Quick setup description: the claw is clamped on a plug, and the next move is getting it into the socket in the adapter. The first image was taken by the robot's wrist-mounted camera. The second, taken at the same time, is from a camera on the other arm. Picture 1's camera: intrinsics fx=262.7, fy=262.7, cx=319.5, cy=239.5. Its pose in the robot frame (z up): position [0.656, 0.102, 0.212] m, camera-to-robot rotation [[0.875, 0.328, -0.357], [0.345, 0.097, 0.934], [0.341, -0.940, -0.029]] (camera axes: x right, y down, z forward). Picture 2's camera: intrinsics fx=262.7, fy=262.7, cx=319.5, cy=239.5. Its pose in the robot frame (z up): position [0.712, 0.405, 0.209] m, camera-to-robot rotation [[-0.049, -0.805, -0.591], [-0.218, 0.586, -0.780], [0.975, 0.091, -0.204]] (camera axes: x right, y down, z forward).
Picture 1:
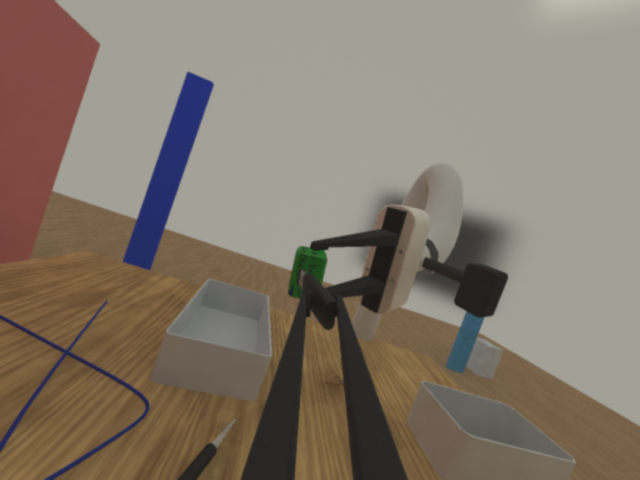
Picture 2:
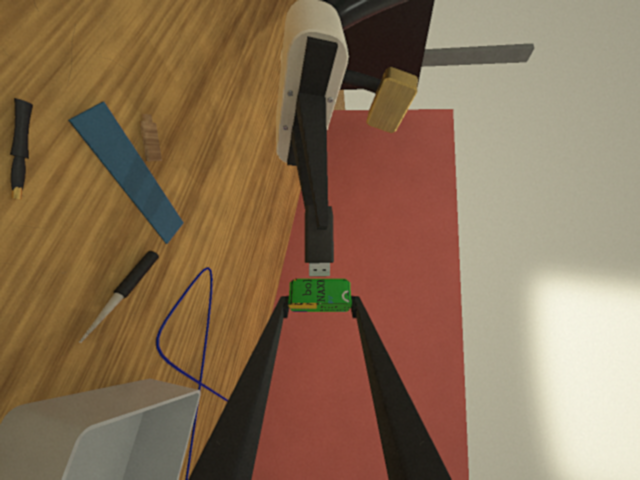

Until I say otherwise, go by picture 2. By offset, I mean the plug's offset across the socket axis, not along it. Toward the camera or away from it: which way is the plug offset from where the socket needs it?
Toward
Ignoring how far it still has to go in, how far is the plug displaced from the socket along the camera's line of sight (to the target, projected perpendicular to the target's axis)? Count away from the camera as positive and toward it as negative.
-1.9 mm
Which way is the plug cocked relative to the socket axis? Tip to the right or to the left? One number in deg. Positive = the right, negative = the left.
+1
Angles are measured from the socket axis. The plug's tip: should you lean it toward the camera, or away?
toward
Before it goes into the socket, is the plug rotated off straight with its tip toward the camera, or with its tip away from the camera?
It's rotated with its tip away from the camera.
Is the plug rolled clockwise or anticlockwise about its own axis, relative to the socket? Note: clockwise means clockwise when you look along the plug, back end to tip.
anticlockwise
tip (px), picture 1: (303, 280)
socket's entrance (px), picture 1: (300, 277)
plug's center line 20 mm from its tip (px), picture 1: (312, 292)
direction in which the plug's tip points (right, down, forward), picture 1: [-0.38, -0.29, 0.88]
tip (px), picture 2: (319, 276)
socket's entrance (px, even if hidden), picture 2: (318, 285)
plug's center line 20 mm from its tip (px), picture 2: (319, 246)
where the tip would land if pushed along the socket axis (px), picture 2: (319, 284)
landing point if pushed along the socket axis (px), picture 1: (303, 277)
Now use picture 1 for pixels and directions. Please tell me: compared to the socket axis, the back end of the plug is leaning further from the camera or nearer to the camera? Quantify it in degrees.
2° further
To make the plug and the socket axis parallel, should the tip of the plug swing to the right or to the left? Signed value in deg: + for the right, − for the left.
+22
